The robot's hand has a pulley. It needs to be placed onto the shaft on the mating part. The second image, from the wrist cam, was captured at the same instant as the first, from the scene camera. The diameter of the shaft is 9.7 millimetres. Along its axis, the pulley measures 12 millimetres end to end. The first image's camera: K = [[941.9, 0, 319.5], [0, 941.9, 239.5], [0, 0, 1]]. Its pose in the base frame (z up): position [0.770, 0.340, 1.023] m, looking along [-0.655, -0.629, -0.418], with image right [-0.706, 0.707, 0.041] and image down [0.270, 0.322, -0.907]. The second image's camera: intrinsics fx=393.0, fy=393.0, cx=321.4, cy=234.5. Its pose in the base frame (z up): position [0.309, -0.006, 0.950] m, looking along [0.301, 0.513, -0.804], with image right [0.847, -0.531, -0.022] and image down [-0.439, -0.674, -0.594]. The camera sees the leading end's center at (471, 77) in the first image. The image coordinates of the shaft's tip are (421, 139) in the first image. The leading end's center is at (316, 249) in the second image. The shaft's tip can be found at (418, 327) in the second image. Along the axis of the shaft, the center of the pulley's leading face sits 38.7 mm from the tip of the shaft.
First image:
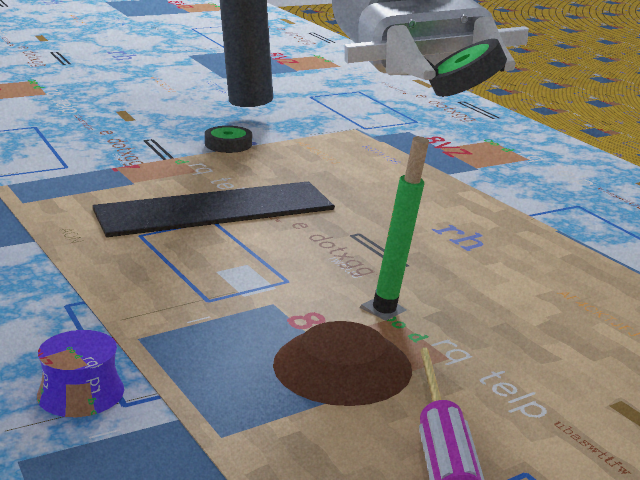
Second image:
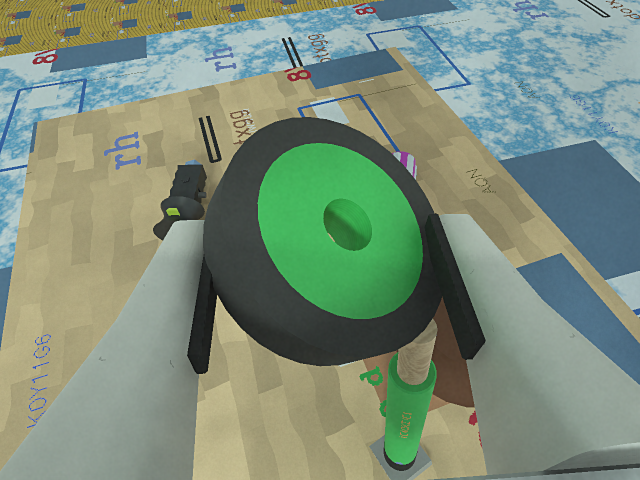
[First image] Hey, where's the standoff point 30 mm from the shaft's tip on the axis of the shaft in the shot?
(431, 91)
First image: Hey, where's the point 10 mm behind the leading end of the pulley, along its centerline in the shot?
(463, 61)
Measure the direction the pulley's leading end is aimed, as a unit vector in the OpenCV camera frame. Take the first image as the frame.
[0.48, 0.82, 0.33]
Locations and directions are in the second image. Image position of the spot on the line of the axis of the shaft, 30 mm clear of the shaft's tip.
(429, 255)
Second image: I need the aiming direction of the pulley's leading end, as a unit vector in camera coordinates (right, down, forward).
[-0.47, 0.39, 0.79]
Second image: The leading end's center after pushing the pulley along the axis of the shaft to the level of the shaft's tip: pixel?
(332, 343)
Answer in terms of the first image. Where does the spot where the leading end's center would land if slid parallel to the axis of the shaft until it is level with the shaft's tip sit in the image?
(456, 138)
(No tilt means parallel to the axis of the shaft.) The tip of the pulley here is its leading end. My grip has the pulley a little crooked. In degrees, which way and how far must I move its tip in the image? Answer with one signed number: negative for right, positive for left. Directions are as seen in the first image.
38°
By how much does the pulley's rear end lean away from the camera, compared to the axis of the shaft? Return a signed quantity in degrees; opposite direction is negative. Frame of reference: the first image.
1
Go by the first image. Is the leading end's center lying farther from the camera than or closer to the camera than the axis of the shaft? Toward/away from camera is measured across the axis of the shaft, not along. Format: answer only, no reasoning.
farther
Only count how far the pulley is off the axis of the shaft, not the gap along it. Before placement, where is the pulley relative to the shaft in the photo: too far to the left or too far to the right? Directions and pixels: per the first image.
It's too far to the right.
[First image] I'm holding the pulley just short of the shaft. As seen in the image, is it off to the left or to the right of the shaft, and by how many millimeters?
To the right, 20 mm
